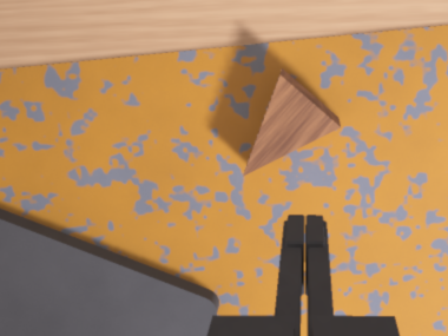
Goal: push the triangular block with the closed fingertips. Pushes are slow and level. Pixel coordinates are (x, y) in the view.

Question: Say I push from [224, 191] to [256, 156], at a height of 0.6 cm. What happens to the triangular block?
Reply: It slides along with almost no turn.
